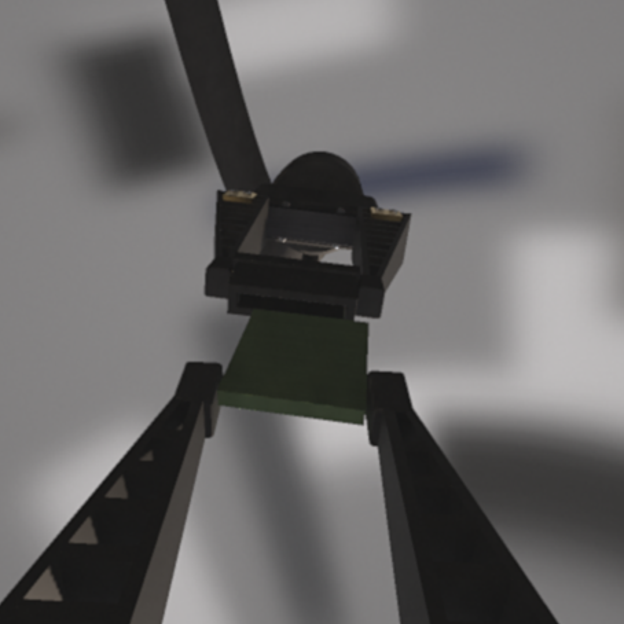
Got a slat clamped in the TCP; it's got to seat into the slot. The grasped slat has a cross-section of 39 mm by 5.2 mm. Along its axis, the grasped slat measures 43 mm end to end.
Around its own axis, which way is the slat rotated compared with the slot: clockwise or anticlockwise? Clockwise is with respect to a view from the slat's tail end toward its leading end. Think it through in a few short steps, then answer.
Across its leading end, its midline runs from x=253, y=315 to x=368, y=328
Matched to the slot, that would run from x=253, y=312 to x=368, y=331
So it's rolled about 3° anticlockwise
Answer: anticlockwise

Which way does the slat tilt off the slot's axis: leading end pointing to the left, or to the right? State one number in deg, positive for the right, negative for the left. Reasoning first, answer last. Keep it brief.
Leading end at x=310, y=321
30 mm back along its center line: x=296, y=377
If it were straight, that would be at x=306, y=379
The difference has a component of 9.3 px to the left
At about 3.54 px/mm, that's 9.3 / 3.54 = 2.6 mm
Its tail end leans asin(2.6 / 30) = 5° that way, so its leading end points to the right
Answer: 5

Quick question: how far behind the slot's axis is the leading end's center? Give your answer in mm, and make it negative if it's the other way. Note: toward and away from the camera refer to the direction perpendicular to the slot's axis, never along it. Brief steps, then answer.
Leading end at x=310, y=321, slot at x=291, y=306
Gap along the axis ≈ 12.2 mm
Pushed straight in, it lands at x=311, y=303
Its miss has a component of 5.6 px toward the viewer
Scale that way ≈ 2.39 px/mm
Offset = 5.6 / 2.39 = 2.3 mm
Answer: -2.3

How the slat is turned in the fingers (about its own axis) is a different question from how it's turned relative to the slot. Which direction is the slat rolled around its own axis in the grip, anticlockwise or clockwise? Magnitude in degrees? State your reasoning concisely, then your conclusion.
Across its leading end, its midline runs from x=253, y=315 to x=368, y=328
Square in the fingers, that would run from x=253, y=315 to x=368, y=328
So it's rolled about 0°
Answer: 0 degrees
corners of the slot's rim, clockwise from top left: x=237, y=293, x=346, y=306, x=344, y=319, x=237, y=307
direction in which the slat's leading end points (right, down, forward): [0.15, -0.41, 0.90]
